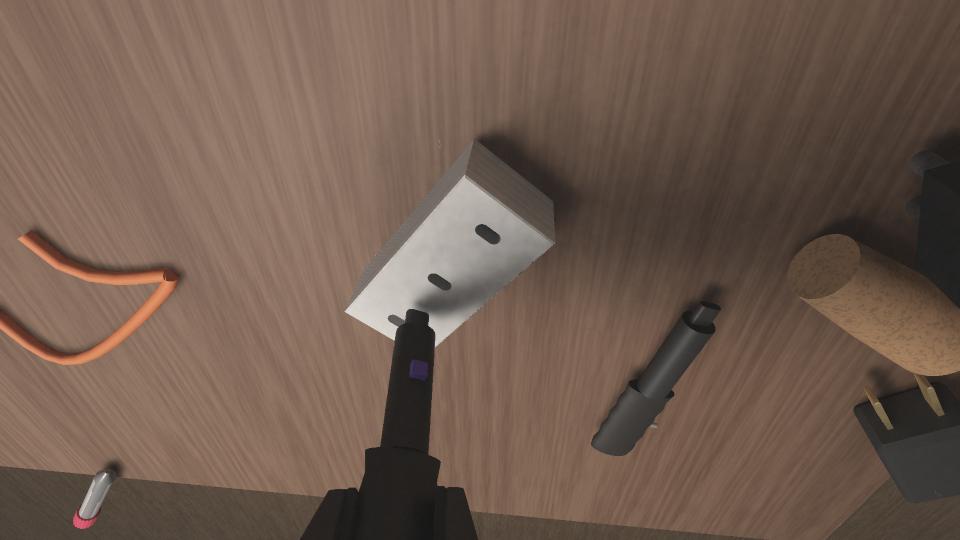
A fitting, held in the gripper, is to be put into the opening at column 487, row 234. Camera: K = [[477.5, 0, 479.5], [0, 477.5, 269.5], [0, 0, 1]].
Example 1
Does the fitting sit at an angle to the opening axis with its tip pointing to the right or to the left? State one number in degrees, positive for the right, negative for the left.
-7
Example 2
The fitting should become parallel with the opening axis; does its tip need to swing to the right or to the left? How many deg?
7° right
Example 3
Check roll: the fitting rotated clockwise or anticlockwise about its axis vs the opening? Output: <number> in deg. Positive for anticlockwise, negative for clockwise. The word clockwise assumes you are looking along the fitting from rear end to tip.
14
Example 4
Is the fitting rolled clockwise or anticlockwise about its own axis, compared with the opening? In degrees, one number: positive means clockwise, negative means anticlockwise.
-14
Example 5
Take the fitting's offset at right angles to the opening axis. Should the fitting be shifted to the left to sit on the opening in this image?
No
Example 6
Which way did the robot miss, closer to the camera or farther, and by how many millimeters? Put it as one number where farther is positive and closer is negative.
+26.7 mm
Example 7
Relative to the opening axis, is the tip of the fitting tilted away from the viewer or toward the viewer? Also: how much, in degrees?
4° toward
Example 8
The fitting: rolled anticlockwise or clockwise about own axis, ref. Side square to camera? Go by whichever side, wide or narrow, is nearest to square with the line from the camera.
clockwise
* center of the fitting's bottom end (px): (417, 313)
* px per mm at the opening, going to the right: 4.5
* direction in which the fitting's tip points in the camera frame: [-0.02, -0.69, 0.72]
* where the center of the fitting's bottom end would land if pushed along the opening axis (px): (419, 308)
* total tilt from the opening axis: 8°
